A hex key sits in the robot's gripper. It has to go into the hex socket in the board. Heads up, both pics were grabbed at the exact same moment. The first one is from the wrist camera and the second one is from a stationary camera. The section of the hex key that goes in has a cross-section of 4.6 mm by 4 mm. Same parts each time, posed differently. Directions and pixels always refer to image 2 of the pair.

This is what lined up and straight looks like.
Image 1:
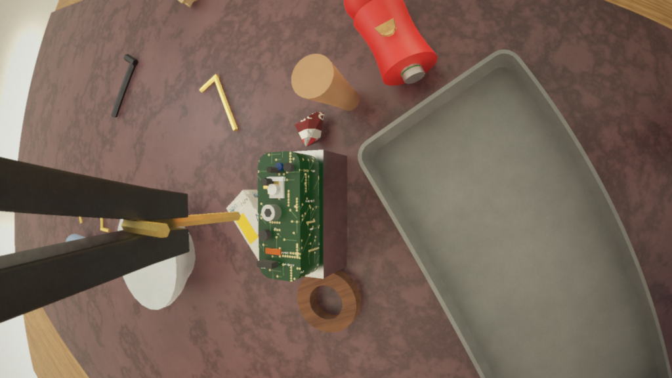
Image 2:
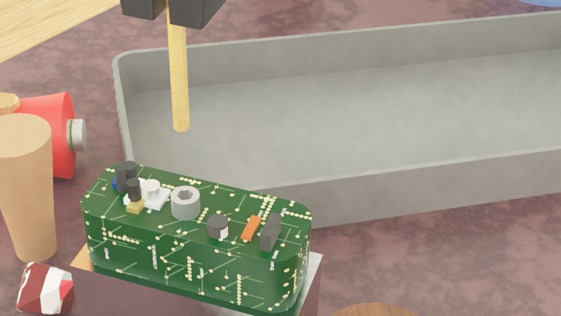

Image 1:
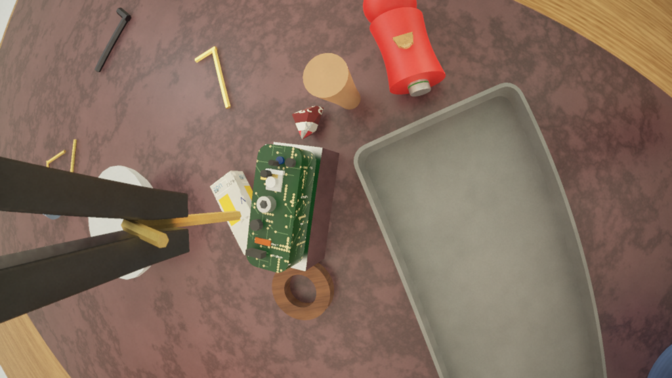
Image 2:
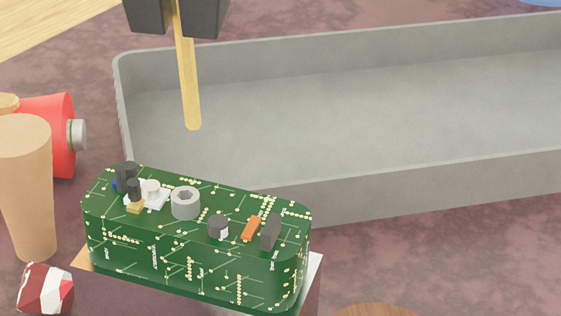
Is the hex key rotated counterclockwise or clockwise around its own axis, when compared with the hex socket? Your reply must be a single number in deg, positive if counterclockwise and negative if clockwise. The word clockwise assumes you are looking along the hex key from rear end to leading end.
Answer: +1
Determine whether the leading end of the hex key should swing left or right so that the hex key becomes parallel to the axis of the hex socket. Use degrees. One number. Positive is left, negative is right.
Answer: +3
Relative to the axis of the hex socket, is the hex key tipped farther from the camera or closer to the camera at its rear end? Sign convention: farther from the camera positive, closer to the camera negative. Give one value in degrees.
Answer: -8
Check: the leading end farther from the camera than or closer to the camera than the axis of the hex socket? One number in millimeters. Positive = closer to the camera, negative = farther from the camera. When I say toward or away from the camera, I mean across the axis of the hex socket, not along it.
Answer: +0.5

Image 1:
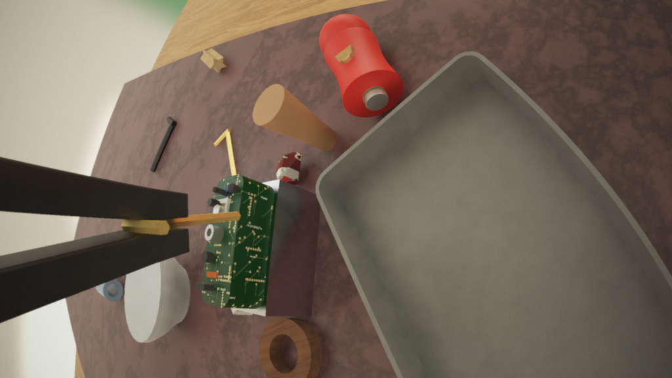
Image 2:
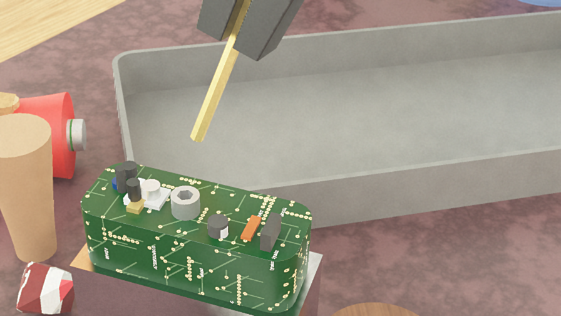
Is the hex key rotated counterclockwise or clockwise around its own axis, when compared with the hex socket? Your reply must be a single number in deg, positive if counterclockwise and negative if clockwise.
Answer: -3
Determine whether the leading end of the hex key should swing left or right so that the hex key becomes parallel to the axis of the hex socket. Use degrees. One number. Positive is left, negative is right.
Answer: -21
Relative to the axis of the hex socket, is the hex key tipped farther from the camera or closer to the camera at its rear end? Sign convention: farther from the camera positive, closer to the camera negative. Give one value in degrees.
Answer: +5
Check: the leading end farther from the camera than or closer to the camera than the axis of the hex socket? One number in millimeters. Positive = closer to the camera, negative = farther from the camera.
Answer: -26.7

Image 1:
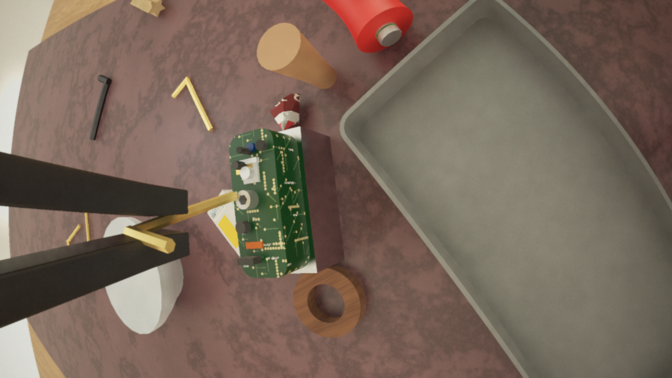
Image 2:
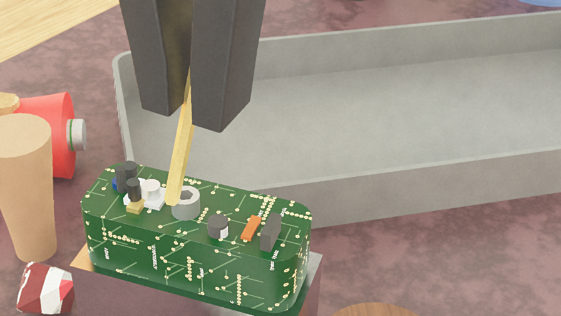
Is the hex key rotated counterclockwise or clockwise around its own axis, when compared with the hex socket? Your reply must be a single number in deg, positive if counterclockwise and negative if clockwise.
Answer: -14
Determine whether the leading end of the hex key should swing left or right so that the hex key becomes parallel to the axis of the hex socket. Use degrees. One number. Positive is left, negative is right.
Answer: -11
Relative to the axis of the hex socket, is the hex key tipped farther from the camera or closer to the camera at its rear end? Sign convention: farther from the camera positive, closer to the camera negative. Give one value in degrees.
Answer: -5
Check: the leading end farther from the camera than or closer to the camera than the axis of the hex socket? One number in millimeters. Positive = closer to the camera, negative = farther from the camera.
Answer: +3.1

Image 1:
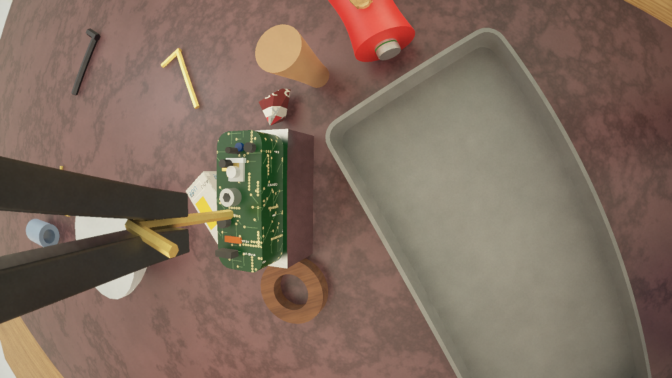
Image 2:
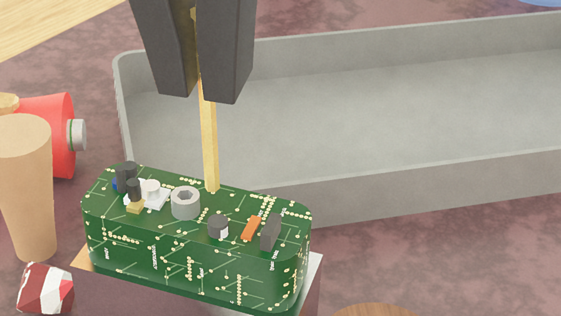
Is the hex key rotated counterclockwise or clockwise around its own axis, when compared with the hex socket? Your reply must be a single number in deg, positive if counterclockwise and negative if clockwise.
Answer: -16
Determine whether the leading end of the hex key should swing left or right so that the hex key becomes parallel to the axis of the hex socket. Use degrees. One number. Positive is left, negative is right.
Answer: +2
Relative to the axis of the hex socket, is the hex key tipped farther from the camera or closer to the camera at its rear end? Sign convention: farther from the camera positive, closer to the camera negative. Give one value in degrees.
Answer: +2
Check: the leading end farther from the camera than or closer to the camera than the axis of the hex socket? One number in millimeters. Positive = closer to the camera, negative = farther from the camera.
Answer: -0.2
